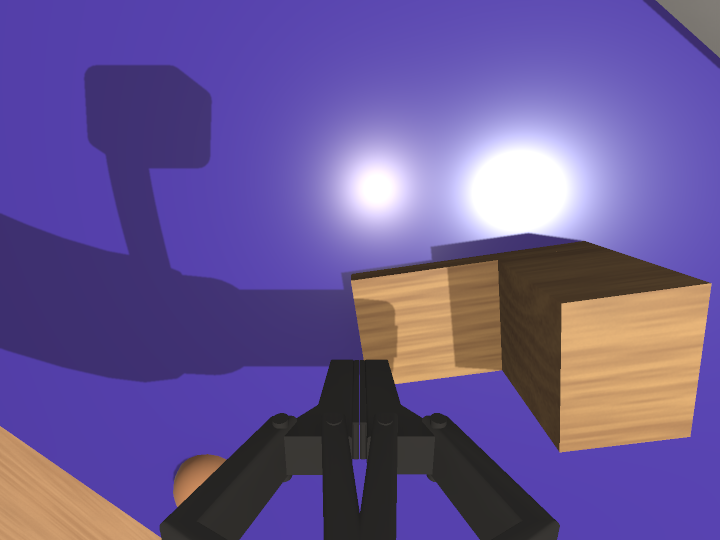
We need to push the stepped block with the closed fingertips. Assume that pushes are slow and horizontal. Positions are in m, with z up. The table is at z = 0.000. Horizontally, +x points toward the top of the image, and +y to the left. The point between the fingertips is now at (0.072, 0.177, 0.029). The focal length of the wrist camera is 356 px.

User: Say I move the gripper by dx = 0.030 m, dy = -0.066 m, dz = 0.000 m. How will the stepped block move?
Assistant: It slides, and turns clockwise by about 10° (seen from above).

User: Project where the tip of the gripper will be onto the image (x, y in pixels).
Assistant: (539, 302)

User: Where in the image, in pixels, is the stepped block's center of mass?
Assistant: (540, 329)

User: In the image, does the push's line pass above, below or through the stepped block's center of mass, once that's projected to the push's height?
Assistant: Above it

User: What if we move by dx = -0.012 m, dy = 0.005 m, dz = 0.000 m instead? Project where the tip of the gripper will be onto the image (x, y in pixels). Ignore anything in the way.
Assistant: (346, 400)

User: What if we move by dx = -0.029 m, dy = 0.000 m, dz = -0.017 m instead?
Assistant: (359, 408)

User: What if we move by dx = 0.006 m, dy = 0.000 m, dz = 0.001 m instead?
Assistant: (359, 362)
